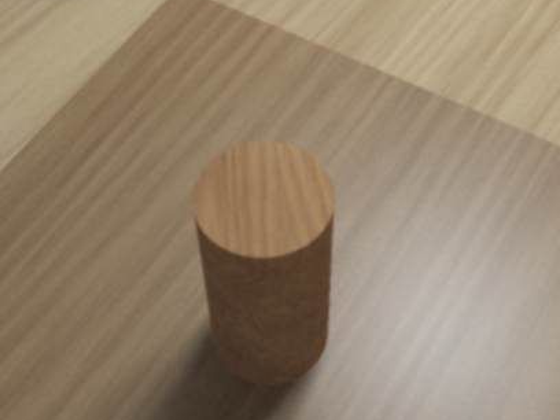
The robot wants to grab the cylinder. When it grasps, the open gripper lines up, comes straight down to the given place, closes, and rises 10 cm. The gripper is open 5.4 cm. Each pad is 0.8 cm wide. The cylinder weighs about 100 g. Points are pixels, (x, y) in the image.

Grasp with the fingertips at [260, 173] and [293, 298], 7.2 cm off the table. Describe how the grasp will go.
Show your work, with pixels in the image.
Way in: clear.
The fingers overlap it by 2.3 cm from their tips.
Width at the pads: 4.7 cm
Once gripped, the pads press on it head-on.
Weight: about 100 g
Center of mass: [267, 270], 0.4 cm horizontally from the middle of where it's gripped
The pads can hold that.
Answer: It's held firmly, and lifts cleanly.
